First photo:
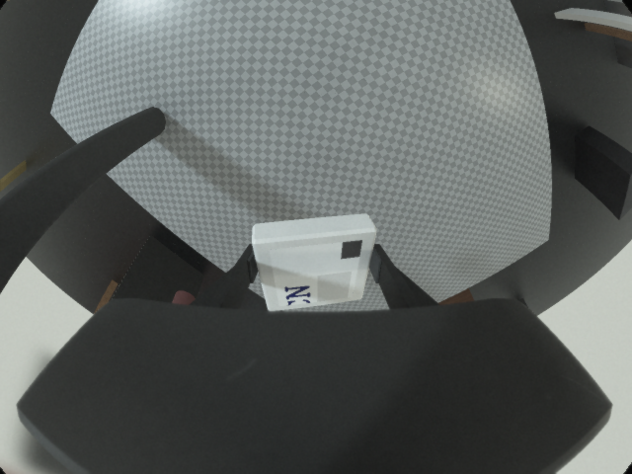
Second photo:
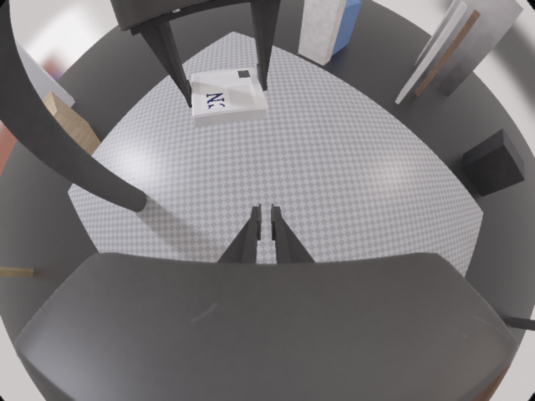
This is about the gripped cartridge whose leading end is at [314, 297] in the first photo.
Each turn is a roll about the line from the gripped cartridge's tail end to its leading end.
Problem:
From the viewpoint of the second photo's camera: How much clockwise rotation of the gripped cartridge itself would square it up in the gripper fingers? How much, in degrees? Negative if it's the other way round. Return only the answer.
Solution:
-9.2
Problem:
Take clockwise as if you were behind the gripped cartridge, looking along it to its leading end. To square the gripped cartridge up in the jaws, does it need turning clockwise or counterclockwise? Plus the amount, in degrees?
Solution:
9.2 degrees clockwise
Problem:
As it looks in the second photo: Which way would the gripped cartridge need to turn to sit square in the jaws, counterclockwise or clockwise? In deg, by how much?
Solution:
9.2 degrees counterclockwise
